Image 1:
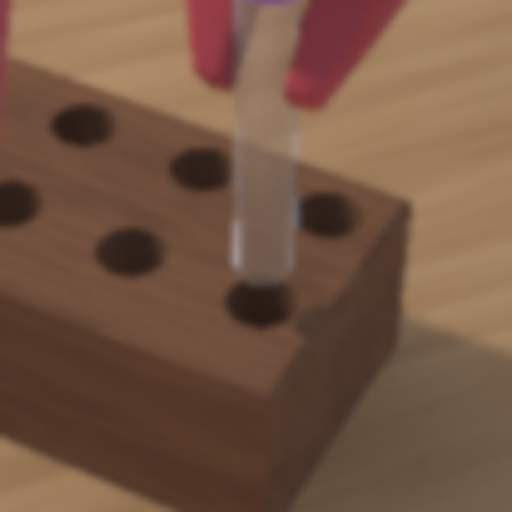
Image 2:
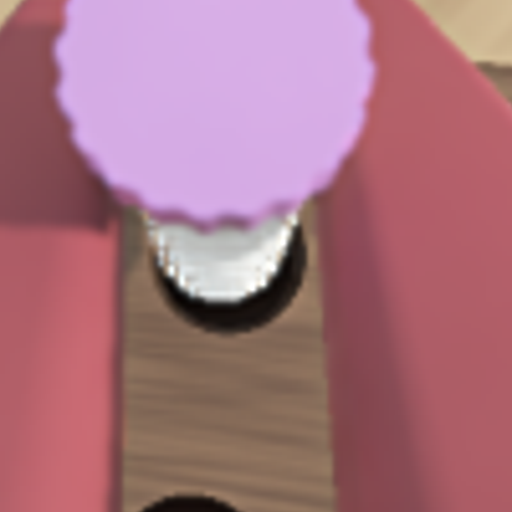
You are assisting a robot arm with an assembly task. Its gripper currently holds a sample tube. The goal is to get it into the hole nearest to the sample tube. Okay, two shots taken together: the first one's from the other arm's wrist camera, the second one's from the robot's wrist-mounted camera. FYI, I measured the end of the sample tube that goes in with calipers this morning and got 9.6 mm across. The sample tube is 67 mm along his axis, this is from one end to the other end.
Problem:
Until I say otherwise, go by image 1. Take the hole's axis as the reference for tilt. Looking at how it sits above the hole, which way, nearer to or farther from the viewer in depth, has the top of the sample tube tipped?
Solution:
Toward the viewer

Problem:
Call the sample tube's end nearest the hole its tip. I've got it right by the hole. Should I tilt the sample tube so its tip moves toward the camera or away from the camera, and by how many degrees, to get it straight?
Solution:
Tip toward the camera, 4°

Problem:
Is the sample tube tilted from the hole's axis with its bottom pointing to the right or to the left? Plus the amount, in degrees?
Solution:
right, 1°

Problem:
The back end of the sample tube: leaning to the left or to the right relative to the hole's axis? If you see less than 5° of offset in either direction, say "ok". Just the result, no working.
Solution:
ok

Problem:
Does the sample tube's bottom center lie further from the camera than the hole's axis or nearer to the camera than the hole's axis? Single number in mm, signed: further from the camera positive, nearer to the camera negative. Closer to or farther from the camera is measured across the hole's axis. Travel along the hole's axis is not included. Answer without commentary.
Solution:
-1

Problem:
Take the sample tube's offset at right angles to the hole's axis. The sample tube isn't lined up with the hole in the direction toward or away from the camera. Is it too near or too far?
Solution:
Too near
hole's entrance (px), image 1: (261, 302)
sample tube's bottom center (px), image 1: (263, 265)
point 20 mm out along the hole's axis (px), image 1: (266, 212)
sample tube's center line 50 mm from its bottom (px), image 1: (269, 35)
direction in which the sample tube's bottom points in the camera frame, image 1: [-0.06, 0.80, 0.60]
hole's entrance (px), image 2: (227, 255)
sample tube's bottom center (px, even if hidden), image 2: (220, 236)
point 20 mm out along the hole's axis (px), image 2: (228, 249)
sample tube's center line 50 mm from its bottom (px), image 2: (217, 130)
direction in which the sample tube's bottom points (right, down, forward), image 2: [-0.02, 0.14, 0.99]
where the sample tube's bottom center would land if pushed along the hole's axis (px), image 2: (220, 239)
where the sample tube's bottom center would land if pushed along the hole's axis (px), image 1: (261, 307)

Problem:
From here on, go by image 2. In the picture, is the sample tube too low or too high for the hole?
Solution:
It's too high in the picture.

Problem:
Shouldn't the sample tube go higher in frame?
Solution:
No
